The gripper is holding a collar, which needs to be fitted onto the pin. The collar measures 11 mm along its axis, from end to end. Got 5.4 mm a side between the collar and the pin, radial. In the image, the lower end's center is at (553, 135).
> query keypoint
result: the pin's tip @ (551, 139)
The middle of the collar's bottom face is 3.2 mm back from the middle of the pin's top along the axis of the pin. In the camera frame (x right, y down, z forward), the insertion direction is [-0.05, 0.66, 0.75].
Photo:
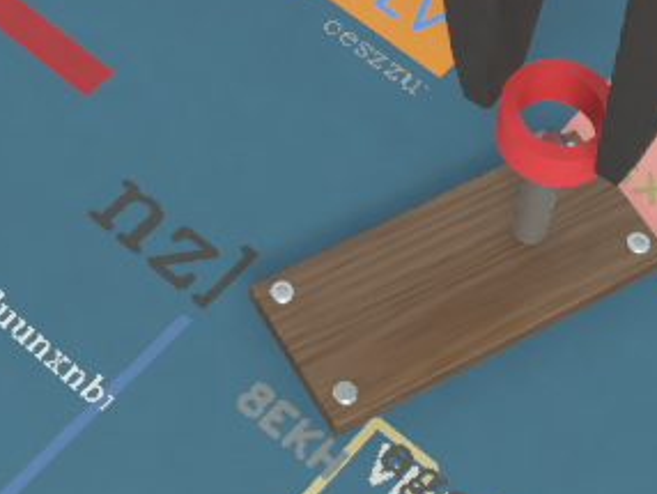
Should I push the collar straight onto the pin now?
Yes. It's lined up and straight, so guide it straight on.
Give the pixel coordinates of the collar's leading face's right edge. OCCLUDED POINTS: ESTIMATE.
(612, 151)
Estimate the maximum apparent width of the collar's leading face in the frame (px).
121 px
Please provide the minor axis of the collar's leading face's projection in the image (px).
98 px
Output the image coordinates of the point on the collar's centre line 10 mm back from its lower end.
(560, 110)
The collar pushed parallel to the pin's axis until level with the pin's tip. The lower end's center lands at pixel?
(551, 143)
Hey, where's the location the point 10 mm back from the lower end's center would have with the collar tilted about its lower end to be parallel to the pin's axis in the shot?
(559, 110)
